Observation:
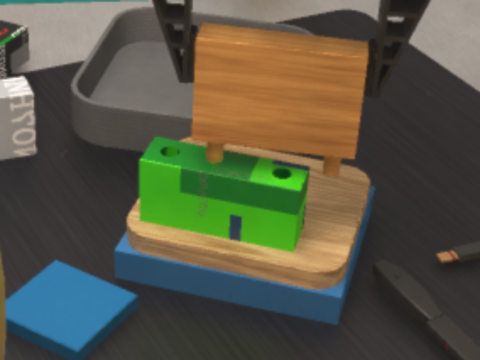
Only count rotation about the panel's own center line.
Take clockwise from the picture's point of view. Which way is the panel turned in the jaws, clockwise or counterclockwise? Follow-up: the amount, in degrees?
Clockwise, 5 deg
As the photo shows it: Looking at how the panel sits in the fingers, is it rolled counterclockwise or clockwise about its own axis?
Clockwise
